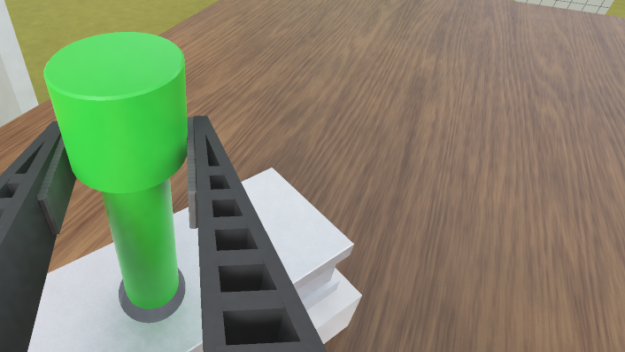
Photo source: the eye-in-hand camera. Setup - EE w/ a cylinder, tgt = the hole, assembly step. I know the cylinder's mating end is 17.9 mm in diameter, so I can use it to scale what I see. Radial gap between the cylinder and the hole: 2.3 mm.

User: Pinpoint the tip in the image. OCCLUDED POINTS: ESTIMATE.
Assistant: [152, 285]
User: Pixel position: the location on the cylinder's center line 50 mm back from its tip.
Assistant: [135, 182]
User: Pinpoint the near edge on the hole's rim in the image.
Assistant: [157, 321]
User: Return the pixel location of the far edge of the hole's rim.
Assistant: [147, 259]
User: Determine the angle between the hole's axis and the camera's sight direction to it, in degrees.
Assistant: 30°
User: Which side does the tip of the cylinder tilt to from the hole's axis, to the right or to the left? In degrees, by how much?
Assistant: 0°
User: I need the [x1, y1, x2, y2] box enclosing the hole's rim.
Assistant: [118, 258, 185, 322]
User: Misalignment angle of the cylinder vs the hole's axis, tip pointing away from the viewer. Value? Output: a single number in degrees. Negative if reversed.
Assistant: 0
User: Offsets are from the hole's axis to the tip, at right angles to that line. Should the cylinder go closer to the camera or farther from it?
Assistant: Closer
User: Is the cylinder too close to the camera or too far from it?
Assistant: Too far
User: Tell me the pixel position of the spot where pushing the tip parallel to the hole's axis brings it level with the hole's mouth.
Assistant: [152, 285]
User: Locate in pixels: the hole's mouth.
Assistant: [152, 288]
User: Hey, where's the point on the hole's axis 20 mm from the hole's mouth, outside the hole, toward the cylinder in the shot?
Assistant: [146, 253]
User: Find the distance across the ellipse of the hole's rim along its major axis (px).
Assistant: 69 px
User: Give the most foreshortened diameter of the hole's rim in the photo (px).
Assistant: 62 px
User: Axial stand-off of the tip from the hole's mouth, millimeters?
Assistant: 0.2 mm
